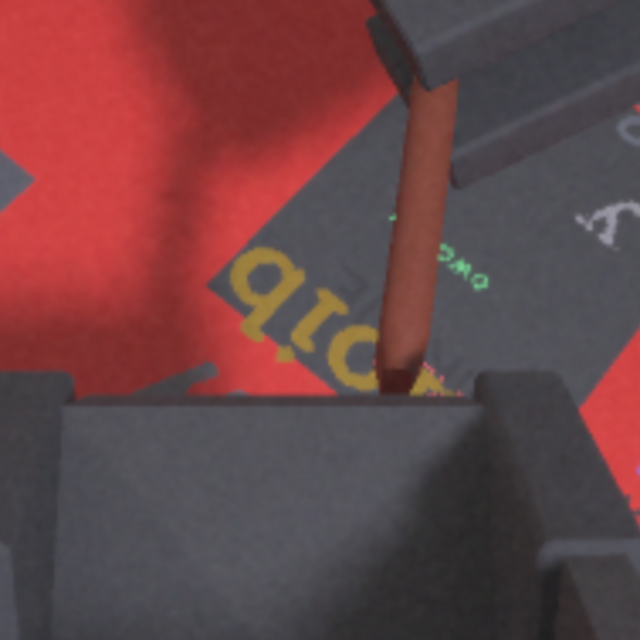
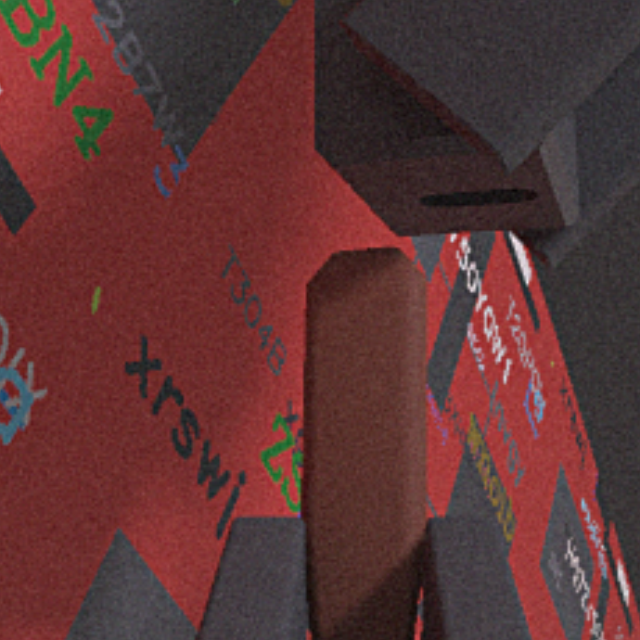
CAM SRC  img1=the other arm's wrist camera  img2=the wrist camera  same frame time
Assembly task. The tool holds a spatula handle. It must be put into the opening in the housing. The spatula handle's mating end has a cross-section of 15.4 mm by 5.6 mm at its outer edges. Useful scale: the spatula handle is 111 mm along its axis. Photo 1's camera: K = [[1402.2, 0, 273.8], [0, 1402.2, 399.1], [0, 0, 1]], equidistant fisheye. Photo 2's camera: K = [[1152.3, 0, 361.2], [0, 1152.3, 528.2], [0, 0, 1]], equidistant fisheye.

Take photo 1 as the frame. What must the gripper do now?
Swing the spatula handle's back end 9 deg to the left, pivoting on its leading end. Shift the spatula handle 13.6 mm to the left and 12.8 mm nearer to the camera. Then slide it straight in.
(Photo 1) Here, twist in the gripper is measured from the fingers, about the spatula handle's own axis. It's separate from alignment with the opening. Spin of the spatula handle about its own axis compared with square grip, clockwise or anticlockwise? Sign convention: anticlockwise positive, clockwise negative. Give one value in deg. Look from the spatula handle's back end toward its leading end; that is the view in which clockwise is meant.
15
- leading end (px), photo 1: [396, 384]
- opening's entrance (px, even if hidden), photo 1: [267, 435]
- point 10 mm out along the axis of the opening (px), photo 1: [267, 345]
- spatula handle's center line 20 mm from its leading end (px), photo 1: [416, 227]
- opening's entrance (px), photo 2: [478, 198]
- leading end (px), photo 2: [366, 254]
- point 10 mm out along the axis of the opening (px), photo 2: [480, 268]
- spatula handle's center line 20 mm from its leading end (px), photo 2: [364, 405]
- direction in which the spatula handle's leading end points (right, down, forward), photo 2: [0.01, -0.98, 0.18]
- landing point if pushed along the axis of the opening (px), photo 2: [365, 173]
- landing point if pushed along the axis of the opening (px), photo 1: [399, 475]
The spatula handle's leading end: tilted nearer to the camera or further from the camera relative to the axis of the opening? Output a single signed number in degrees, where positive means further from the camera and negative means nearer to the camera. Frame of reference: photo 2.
9
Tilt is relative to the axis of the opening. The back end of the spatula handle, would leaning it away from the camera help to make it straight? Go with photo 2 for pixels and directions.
Yes
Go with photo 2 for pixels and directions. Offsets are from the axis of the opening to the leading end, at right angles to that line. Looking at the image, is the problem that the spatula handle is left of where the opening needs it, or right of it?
It's left of it.
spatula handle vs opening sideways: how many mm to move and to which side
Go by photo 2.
14.9 mm, right
